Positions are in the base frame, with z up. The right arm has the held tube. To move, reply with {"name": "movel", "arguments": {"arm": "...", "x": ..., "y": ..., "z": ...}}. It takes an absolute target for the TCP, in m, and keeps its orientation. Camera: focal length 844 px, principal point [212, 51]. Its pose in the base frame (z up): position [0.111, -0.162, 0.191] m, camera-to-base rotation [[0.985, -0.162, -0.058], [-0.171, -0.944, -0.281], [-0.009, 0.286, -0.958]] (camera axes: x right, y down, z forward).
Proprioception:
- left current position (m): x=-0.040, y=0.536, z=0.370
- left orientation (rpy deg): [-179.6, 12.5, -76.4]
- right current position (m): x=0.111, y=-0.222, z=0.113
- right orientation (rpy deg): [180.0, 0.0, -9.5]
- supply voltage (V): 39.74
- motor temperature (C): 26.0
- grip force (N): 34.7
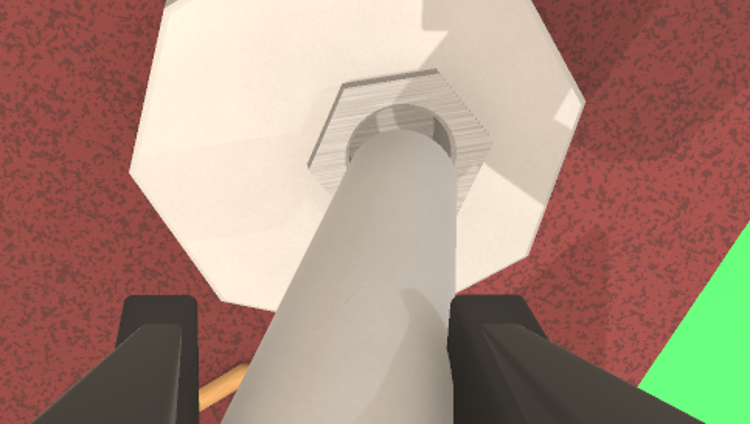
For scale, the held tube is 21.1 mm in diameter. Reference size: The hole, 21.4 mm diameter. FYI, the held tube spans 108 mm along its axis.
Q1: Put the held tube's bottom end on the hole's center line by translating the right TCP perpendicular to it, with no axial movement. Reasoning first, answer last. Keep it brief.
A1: Now at x=0.111, y=-0.222, z=0.113
Move by x=0.002, y=0.000, z=0.000
x: 0.111 + 0.002 = 0.113
y: -0.222 + 0.000 = -0.222
z: 0.113 + 0.000 = 0.113
=> {"name": "movel", "arguments": {"arm": "right", "x": 0.113, "y": -0.222, "z": 0.113}}
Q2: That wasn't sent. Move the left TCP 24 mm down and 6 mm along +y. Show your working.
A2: Now at x=-0.040, y=0.536, z=0.370
Move by x=0.000, y=0.006, z=-0.024
x: -0.040 + 0.000 = -0.040
y: 0.536 + 0.006 = 0.542
z: 0.370 - 0.024 = 0.346
=> {"name": "movel", "arguments": {"arm": "left", "x": -0.040, "y": 0.542, "z": 0.346}}
